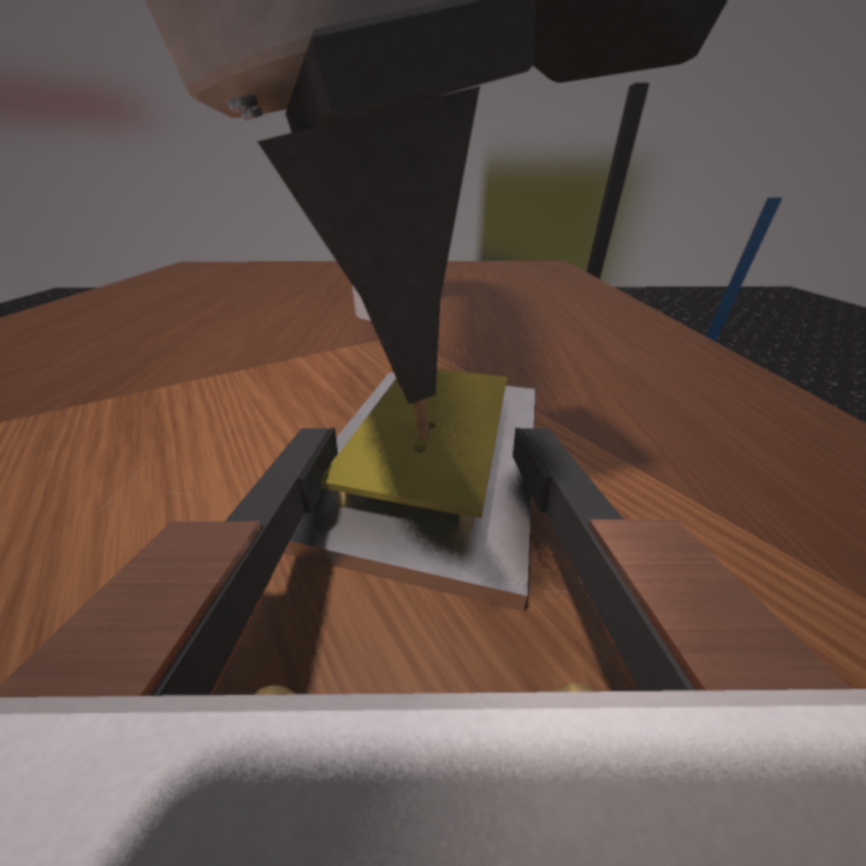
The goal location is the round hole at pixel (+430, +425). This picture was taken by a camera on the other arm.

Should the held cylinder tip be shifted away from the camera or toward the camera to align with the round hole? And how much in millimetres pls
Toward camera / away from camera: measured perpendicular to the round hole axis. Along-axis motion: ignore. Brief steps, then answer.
Leading end at (423, 436), round hole at (430, 425)
Gap along the axis ≈ 0.6 mm
Pushed straight in, it lands at (423, 437)
Its miss has a component of 11.6 px toward the camera
Scale that way ≈ 1.31 px/mm
Offset = 11.6 / 1.31 = 8.9 mm
So: Away, 8.9 mm
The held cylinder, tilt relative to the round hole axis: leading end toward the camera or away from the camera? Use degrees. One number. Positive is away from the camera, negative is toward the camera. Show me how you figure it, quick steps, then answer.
Leading end at (423, 436)
10 mm back along its center line: (421, 418)
If it were straight, that would be at (423, 415)
The difference has a component of 2.1 px toward the camera
At about 1.32 px/mm, that's 2.1 / 1.32 = 1.6 mm
Its top leans asin(1.6 / 10) = 9° that way, so its leading end points away from the camera
So: +9
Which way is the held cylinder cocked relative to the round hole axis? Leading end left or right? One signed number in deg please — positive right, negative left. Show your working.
Leading end at (423, 436)
10 mm back along its center line: (421, 418)
If it were straight, that would be at (423, 415)
The difference has a component of 1.7 px left
At about 2.49 px/mm, that's 1.7 / 2.49 = 0.7 mm
Its top leans asin(0.7 / 10) = 4° that way, so its leading end points right
So: +4
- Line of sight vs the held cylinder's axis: 46 deg
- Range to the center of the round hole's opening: 15.8 cm
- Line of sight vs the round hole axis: 57 deg
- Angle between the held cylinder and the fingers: 7 deg
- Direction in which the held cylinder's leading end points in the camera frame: [0.07, 0.72, 0.69]
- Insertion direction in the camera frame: [0.00, 0.82, 0.57]
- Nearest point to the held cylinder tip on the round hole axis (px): (430, 424)
